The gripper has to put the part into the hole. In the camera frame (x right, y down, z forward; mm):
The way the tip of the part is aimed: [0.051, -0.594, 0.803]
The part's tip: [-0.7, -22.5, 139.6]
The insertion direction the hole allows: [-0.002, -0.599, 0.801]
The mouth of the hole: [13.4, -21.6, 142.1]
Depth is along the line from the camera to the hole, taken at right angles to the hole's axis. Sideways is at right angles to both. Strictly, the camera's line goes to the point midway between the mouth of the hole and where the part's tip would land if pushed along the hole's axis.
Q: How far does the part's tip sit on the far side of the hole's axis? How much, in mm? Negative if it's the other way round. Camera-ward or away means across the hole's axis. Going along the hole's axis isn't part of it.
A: -3.6

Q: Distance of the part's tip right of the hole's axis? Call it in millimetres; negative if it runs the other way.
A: -13.8

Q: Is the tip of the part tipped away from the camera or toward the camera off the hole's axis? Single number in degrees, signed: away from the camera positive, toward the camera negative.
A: 1

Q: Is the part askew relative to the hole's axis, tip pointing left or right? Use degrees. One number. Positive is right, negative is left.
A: 3
